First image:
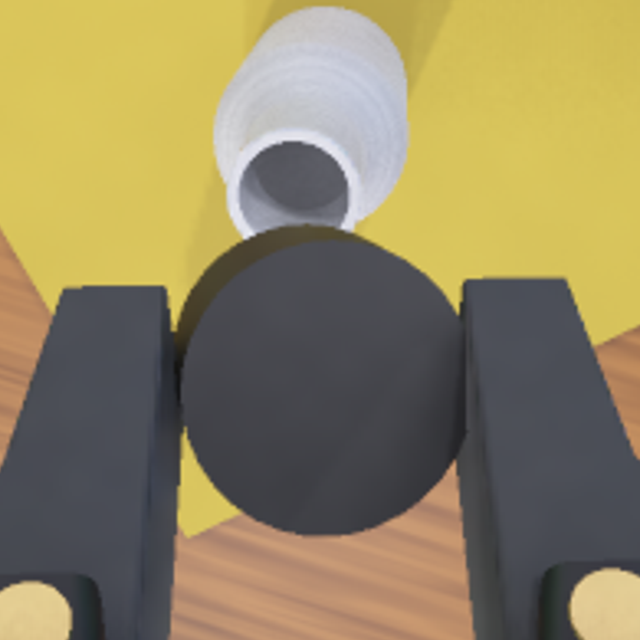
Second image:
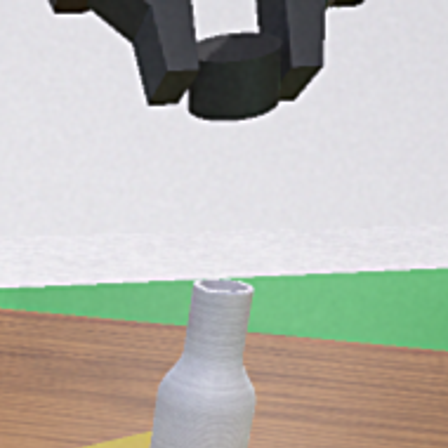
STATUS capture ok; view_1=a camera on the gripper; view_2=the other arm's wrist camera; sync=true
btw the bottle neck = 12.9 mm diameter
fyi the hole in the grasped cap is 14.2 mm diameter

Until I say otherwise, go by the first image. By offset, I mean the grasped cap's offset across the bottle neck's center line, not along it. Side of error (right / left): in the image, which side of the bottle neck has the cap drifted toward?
Right
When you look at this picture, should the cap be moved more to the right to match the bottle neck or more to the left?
left
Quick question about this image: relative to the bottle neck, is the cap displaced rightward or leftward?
It's displaced rightward.
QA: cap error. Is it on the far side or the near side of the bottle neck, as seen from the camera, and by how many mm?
Far side, 1.0 mm
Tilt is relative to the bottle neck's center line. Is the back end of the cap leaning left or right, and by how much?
Right, 9°
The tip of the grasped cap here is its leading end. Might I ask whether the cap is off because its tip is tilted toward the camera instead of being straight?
No
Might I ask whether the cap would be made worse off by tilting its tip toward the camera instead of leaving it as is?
No
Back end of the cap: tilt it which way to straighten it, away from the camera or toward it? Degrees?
Away from the camera, 13°
